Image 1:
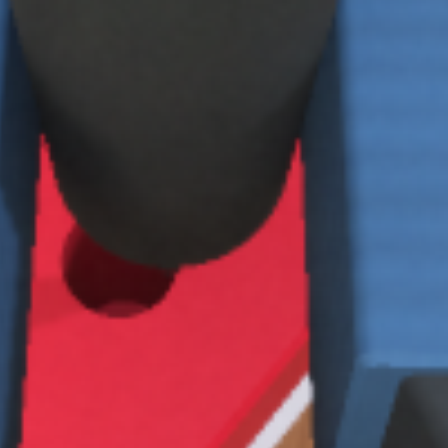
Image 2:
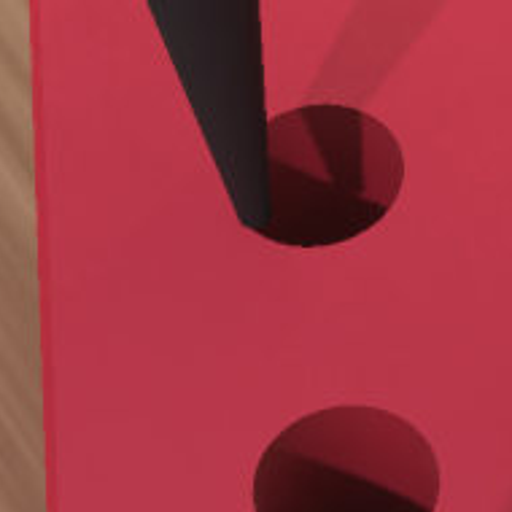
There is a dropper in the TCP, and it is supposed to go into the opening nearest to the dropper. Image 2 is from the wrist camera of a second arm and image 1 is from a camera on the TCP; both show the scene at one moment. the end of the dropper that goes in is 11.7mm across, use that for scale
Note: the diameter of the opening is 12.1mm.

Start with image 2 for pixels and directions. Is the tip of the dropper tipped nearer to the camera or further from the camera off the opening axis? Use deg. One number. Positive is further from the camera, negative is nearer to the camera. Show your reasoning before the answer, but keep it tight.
If it were straight, the dropper would be seen about 38° from end-on
It's seen about 41° from end-on
Its tail end leans 41 - 38 = 3° further from the camera, so its tip points nearer to the camera
Answer: -3
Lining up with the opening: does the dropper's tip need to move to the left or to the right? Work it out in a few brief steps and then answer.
Tip at (255, 215), opening at (315, 174)
Gap along the axis ≈ 0.2 mm
Pushed straight in, it lands at (255, 217)
Its miss has a component of 66.9 px to the left
Scale that way ≈ 14.62 px/mm
Offset = 66.9 / 14.62 = 4.6 mm
Answer: Right
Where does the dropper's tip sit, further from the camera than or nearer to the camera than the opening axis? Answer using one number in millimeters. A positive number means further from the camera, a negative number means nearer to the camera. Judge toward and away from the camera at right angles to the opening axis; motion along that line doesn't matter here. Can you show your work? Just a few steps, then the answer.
Image 2: tip at (255, 215), opening at (315, 174)
Image 1: tip at (169, 265), opening at (119, 260)
Let g be the gap along the axis, d the offset away from image 2's camera, and s the offset to the right in image 2
s ≈ -4.6 mm
In image 2 it looks -1.9 mm out along the axis: 0.62 g + 0.79 d + 0.02 s = -1.9
In image 1 it looks -0.8 mm out along the axis: 0.25 g - 0.75 d + 0.61 s = -0.8
Solving: g = 0.3 mm, d = -2.6 mm
Answer: -2.6
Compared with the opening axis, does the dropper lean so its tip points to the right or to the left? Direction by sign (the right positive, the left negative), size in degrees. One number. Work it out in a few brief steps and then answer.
Tip at (255, 215)
10 mm back along its center line: (232, 116)
If it were straight, that would be at (236, 121)
The difference has a component of 3.1 px to the left
At about 15.42 px/mm, that's 3.1 / 15.42 = 0.2 mm
Its tail end leans asin(0.2 / 10) = 1° that way, so its tip points to the right
Answer: 1
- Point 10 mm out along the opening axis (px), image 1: (118, 233)
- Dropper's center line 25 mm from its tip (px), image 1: (170, 209)
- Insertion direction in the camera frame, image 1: [-0.02, 0.40, 0.92]
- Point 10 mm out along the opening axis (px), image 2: (300, 79)
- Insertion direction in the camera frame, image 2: [0.18, 0.42, 0.89]
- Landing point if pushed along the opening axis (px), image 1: (169, 266)
